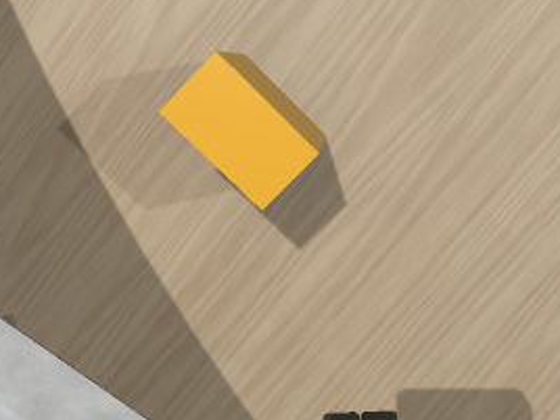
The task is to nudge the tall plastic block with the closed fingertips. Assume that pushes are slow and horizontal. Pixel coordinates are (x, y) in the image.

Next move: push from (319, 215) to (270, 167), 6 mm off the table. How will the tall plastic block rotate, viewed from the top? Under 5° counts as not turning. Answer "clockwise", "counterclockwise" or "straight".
clockwise
